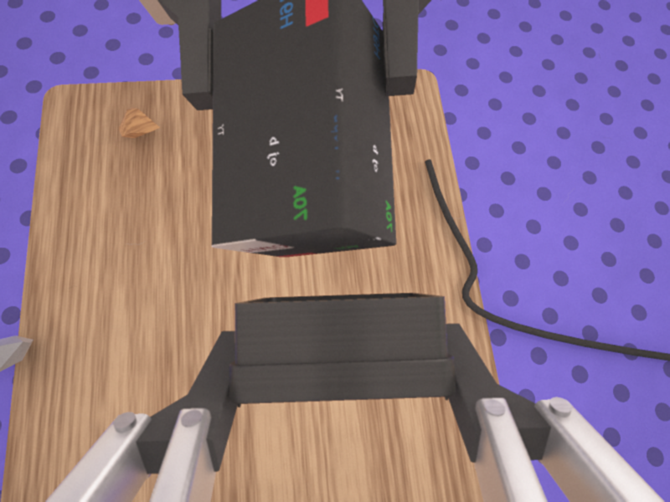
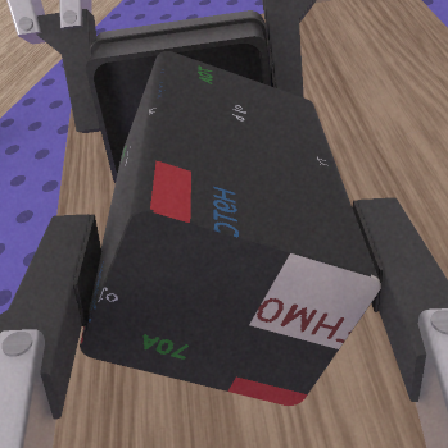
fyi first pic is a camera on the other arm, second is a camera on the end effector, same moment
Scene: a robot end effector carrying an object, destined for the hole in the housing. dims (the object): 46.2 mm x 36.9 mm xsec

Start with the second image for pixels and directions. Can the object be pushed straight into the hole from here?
No. Swing the object's tail end 3 degrees toward the viewer, pivoting on its leading end. Roll it 29 degrees anticlockwise, as seen from its tail end. Move the object 9.2 mm to the left and 2.5 mm away from the viewer. Then slide it straight in.

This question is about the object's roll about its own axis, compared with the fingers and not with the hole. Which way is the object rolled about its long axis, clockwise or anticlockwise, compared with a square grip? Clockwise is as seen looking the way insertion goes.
Clockwise
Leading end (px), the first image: (307, 246)
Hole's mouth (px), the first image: (339, 297)
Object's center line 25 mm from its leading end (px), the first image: (305, 167)
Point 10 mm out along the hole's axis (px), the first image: (338, 264)
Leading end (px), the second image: (216, 131)
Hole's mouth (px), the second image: (185, 116)
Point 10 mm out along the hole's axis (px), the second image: (184, 130)
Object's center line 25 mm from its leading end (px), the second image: (218, 179)
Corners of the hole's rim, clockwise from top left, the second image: (89, 64), (260, 40), (274, 164), (119, 184)
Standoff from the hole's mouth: 15.8 mm
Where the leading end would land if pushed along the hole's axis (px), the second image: (215, 109)
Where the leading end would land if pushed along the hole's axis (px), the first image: (308, 298)
